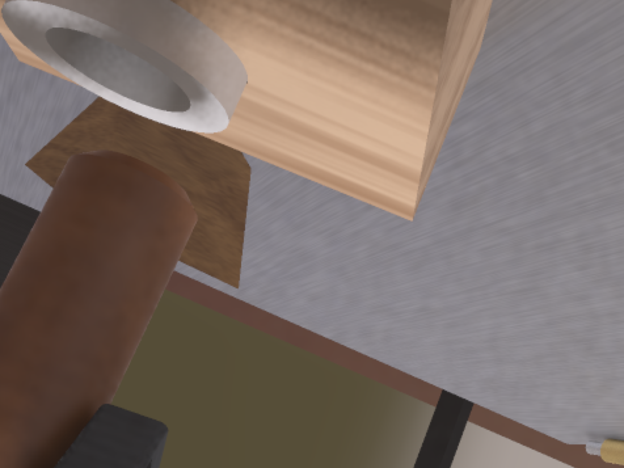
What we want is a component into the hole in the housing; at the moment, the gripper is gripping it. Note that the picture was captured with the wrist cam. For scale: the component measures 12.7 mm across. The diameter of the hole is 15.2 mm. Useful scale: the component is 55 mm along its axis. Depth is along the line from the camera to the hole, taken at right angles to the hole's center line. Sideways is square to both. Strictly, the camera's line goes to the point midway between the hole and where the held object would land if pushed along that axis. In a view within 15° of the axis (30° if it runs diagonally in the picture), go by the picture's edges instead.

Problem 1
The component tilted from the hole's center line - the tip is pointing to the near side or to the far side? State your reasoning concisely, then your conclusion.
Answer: If it were straight, the component would be seen about 76° from end-on
It's seen about 71° from end-on
Its rear end leans 76 - 71 = 5° to the near side, so its tip points to the far side
Final answer: far side
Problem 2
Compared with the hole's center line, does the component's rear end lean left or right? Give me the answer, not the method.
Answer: left
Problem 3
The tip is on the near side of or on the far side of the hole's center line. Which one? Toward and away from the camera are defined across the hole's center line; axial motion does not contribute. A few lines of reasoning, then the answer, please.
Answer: Tip at (141, 178), hole at (119, 72)
Gap along the axis ≈ 12.3 mm
Pushed straight in, it lands at (188, 74)
Its miss has a component of 30.1 px to the near side
Scale that way ≈ 2.99 px/mm
Offset = 30.1 / 2.99 = 10.1 mm
Final answer: near side
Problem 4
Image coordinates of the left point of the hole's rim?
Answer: (45, 33)
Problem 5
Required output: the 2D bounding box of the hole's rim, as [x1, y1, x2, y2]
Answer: [45, 27, 190, 112]
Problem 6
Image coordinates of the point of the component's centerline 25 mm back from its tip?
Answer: (31, 398)
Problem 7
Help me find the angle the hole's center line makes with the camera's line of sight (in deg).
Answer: 72°
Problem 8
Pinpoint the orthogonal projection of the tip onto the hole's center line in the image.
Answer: (73, 170)
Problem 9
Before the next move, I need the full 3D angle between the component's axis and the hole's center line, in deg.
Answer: 6°
